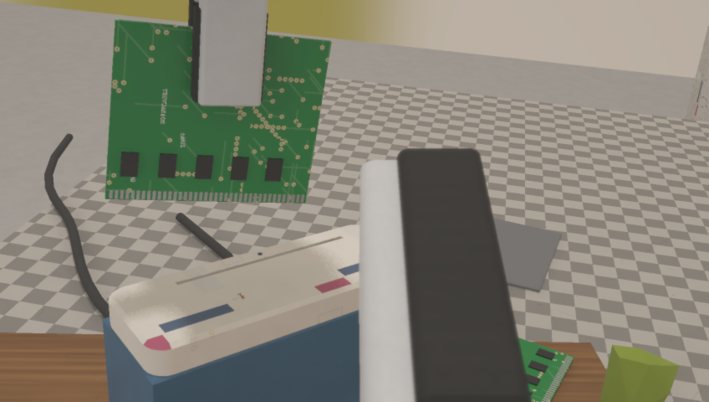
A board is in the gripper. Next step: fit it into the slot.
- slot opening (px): (265, 258)
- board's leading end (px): (209, 200)
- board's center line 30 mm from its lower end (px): (217, 129)
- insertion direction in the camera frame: [-0.06, 0.91, 0.42]
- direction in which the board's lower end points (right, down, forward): [-0.17, 0.91, 0.38]
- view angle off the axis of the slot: 60.9 degrees
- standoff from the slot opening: 28 mm
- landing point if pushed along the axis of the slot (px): (210, 262)
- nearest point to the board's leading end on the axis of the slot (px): (266, 197)
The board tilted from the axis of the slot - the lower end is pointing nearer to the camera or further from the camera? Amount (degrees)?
nearer, 1.2 degrees
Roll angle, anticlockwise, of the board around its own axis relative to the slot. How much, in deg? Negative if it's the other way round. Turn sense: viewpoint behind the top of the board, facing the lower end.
-17.6
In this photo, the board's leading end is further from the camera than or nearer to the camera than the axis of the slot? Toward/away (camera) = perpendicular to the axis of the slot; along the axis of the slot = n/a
nearer
